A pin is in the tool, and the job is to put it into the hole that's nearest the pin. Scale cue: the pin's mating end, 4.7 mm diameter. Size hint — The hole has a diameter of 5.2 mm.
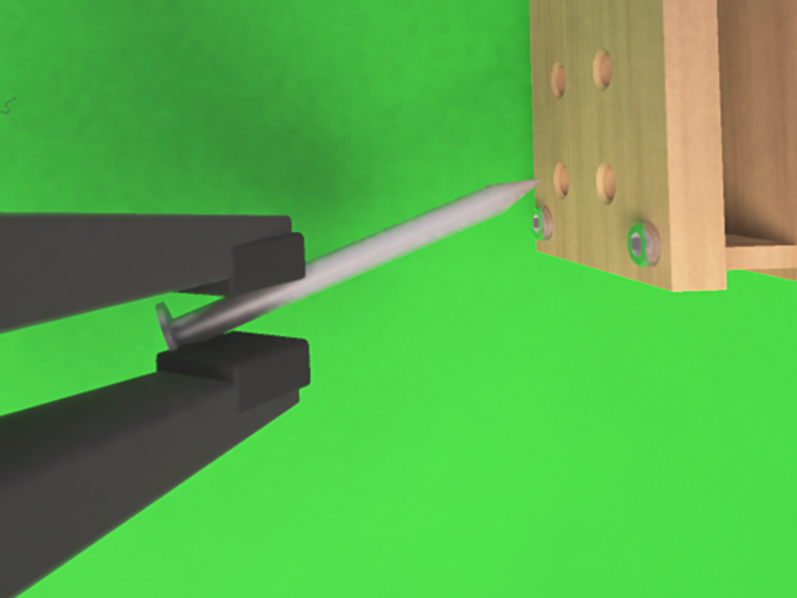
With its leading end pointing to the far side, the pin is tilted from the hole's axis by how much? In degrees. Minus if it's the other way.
0
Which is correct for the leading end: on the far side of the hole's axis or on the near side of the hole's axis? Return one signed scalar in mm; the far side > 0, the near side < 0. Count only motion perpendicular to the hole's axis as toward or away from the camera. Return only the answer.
-0.1
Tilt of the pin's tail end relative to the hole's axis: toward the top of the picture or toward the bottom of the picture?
Down
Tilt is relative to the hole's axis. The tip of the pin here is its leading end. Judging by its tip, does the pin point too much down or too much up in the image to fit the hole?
up
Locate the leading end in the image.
(538, 180)
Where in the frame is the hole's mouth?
(605, 183)
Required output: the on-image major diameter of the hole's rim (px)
34
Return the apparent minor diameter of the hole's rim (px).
15
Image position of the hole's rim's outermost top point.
(605, 166)
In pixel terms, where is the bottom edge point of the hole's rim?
(606, 200)
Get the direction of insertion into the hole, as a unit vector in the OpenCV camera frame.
[1.00, -0.02, 0.09]
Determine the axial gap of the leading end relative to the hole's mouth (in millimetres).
10.5
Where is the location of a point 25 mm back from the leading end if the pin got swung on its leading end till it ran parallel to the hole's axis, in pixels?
(373, 184)
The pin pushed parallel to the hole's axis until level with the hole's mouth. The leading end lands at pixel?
(605, 179)
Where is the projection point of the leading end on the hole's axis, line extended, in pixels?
(538, 184)
